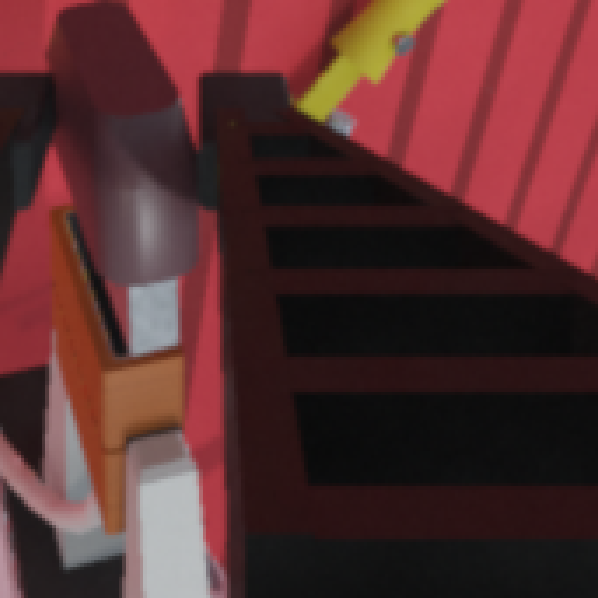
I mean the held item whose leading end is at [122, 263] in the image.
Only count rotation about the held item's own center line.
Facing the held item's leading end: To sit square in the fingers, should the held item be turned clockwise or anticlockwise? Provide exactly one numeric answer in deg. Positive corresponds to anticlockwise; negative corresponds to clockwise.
18
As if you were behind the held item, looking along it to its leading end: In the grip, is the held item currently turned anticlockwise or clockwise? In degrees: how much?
anticlockwise, 18 deg
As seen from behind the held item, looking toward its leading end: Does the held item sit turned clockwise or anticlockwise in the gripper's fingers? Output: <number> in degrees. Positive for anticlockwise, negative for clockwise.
18
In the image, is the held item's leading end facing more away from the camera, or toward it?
away
